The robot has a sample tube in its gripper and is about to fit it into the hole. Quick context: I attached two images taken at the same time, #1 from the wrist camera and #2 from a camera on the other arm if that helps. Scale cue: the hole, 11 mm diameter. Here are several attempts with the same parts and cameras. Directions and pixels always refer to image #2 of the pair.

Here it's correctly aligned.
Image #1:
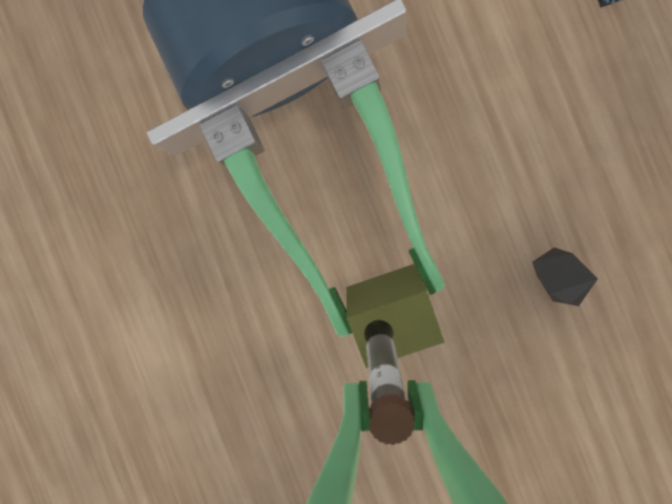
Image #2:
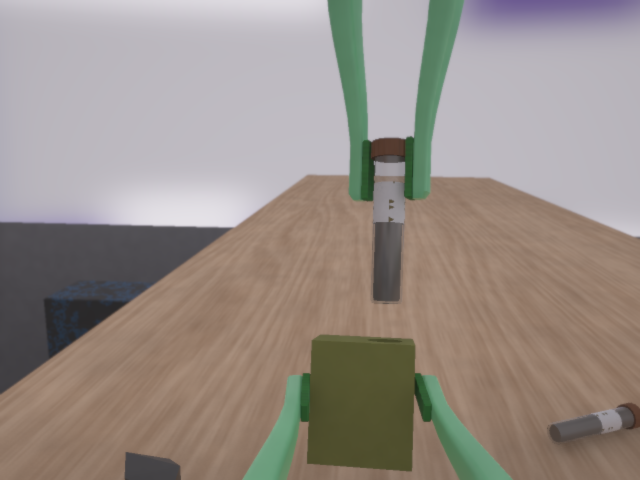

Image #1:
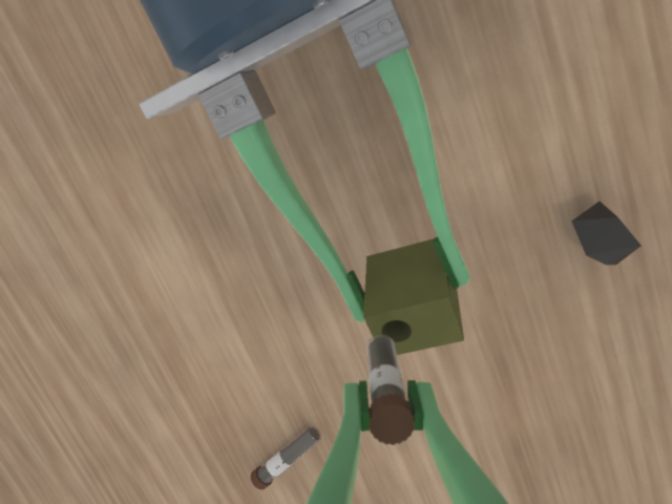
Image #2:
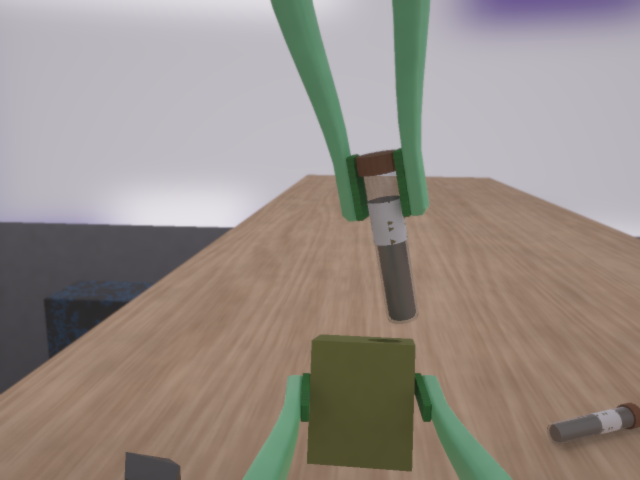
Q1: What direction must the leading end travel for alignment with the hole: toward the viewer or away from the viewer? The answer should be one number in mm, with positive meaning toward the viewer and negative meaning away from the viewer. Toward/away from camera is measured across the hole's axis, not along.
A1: -1
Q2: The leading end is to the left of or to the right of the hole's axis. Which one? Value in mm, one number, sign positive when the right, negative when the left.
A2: 5
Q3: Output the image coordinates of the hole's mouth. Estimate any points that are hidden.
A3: (384, 340)

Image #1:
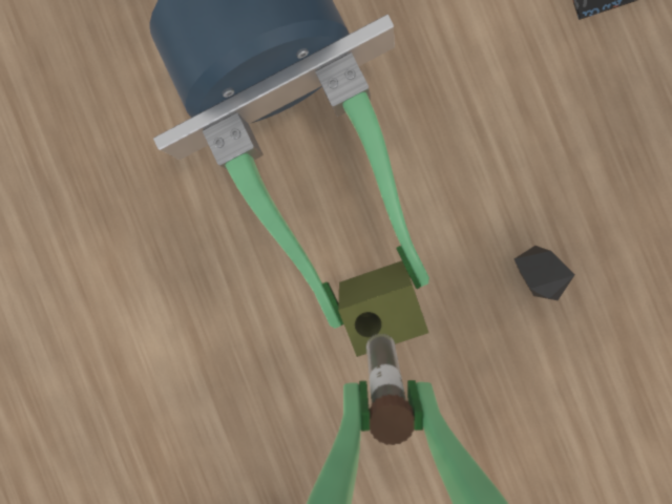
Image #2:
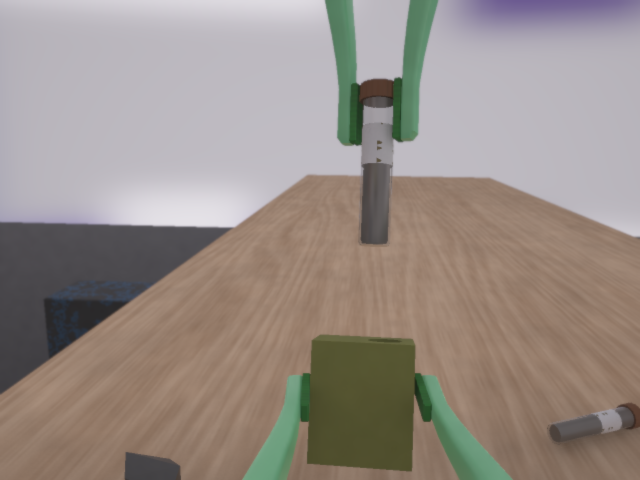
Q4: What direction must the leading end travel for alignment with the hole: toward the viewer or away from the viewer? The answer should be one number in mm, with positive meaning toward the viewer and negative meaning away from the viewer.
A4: -2
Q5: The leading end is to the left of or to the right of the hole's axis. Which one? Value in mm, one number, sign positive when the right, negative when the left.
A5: -4
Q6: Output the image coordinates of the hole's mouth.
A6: (384, 340)

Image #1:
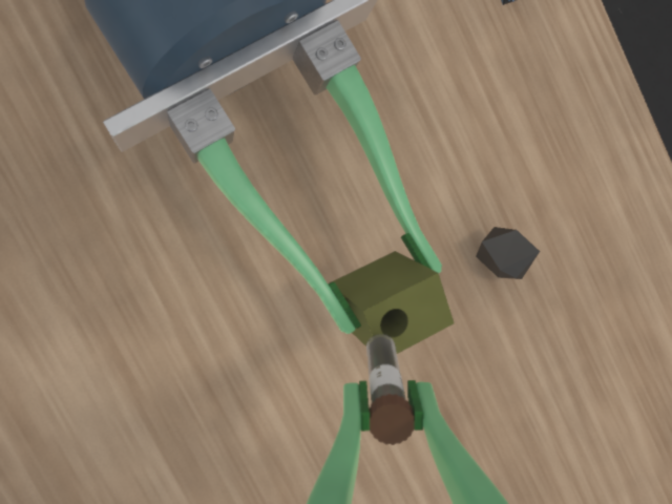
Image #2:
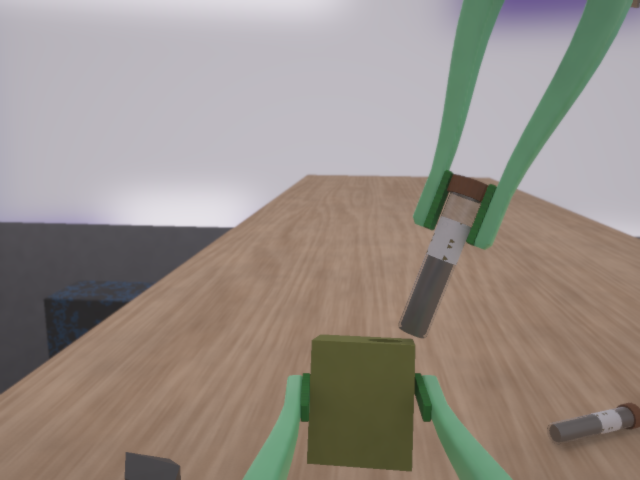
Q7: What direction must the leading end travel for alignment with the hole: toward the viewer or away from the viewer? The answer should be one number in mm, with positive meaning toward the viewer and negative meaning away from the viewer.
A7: 4
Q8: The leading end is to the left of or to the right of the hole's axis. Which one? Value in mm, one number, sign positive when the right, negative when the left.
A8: 8
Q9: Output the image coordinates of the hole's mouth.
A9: (384, 340)
